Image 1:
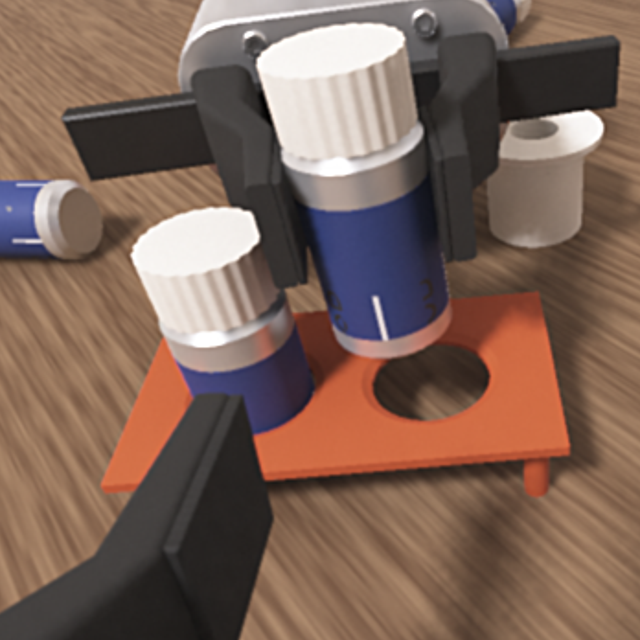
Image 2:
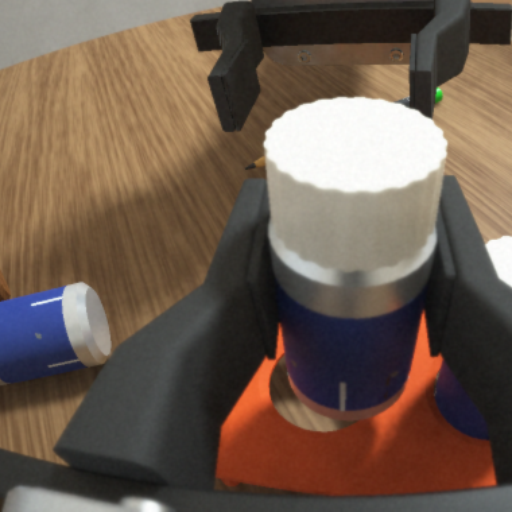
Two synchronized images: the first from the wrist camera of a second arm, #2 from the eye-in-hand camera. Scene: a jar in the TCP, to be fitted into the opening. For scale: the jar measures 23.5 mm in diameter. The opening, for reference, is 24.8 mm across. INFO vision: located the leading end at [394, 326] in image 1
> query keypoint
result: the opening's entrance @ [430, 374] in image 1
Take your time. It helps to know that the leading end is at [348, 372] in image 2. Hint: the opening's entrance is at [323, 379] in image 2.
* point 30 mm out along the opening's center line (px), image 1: [411, 248]
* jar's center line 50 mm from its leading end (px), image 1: [335, 68]
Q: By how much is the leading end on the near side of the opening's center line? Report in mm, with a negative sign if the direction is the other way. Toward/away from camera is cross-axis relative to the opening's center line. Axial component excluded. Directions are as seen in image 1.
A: -4
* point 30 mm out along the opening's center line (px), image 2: [313, 290]
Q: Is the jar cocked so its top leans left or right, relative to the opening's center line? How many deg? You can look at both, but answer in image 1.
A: left, 2 degrees
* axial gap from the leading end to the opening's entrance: 10 mm
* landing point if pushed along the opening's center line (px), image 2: [349, 396]
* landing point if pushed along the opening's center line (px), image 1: [401, 365]
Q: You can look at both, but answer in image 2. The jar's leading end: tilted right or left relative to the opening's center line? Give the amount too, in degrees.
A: left, 2 degrees
